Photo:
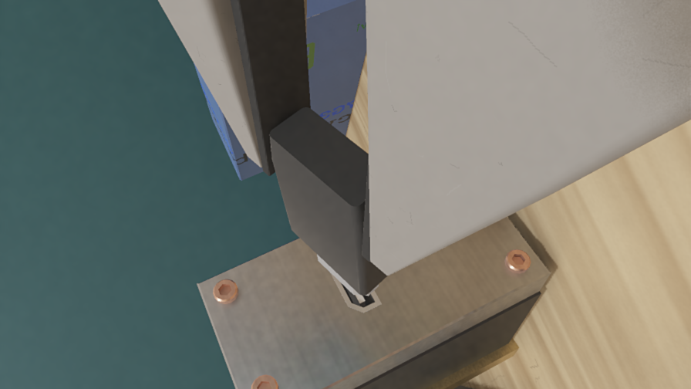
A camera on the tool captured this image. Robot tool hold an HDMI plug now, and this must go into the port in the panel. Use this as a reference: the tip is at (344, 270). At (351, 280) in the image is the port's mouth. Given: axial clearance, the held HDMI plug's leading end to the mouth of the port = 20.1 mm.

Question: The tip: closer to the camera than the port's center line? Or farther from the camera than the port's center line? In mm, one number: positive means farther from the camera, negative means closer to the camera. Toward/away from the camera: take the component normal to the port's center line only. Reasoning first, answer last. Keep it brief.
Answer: Tip at (344, 270), port at (351, 280)
Gap along the axis ≈ 20.1 mm
Pushed straight in, it lands at (348, 308)
Its miss has a component of 28.3 px closer to the camera
Scale that way ≈ 4.17 px/mm
Offset = 28.3 / 4.17 = 6.8 mm
Answer: -6.8
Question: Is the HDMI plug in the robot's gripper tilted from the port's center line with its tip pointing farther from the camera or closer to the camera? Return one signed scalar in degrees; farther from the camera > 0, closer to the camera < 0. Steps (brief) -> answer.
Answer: Tip at (344, 270)
30 mm back along its center line: (332, 180)
If it were straight, that would be at (334, 182)
The difference has a component of 2.6 px farther from the camera
At about 5.7 px/mm, that's 2.6 / 5.7 = 0.5 mm
Its tail end leans asin(0.5 / 30) = 1° that way, so its tip points closer to the camera
Answer: -1
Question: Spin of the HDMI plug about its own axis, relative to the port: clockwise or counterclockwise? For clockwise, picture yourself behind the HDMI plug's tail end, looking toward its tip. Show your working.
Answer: Across its tip, its midline runs from (335, 278) to (352, 262)
Matched to the port, that would run from (333, 275) to (354, 265)
So it's rolled about 17° counterclockwise
Answer: Counterclockwise
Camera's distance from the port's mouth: 12.6 cm
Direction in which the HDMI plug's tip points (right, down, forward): [0.06, 0.55, 0.83]
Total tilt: 1°
